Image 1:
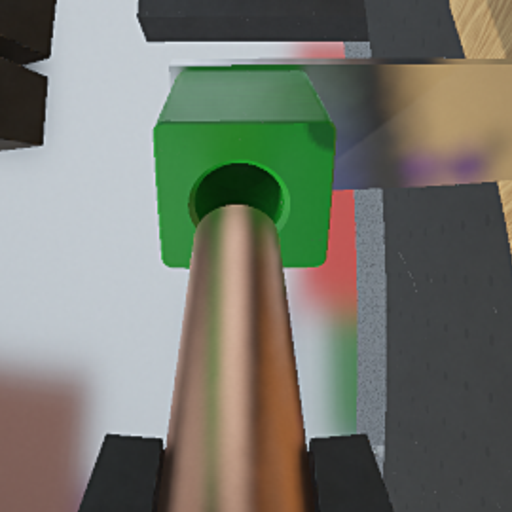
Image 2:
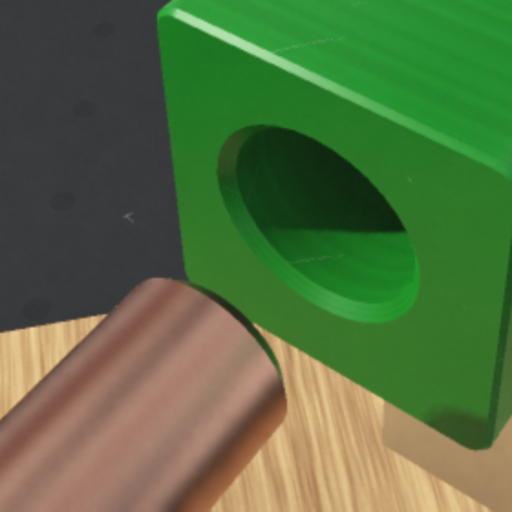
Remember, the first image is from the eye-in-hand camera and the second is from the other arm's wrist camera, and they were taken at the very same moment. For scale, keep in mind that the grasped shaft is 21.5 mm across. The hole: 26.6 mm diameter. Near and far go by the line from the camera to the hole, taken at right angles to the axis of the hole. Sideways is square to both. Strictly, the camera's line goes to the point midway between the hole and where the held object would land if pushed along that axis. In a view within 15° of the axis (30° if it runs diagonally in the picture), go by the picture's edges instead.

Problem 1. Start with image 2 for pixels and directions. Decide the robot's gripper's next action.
It's lined up and straight, so slide it straight in.
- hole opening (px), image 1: (239, 206)
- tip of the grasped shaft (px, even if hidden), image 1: (236, 237)
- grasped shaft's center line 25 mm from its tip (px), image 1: (236, 297)
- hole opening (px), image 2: (314, 226)
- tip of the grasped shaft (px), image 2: (219, 343)
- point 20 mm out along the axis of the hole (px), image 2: (208, 340)
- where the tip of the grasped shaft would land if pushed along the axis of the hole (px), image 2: (325, 228)
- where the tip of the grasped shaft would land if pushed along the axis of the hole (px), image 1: (236, 201)
